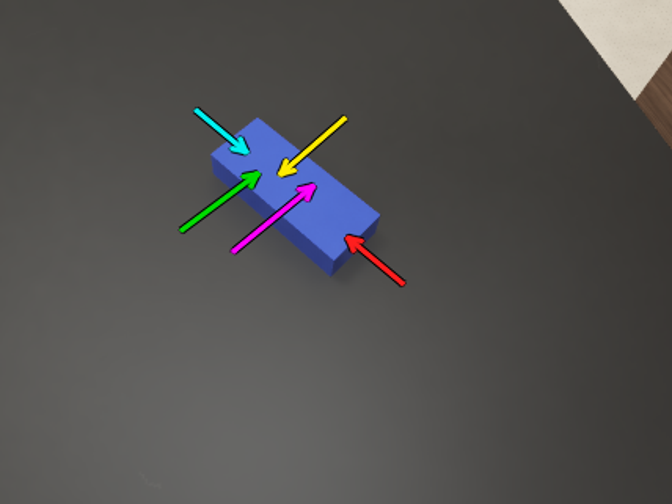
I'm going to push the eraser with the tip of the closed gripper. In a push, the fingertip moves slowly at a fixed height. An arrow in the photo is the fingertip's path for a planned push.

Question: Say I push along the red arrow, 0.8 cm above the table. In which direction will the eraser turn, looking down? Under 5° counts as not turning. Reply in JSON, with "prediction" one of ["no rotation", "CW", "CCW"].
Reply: {"prediction": "no rotation"}
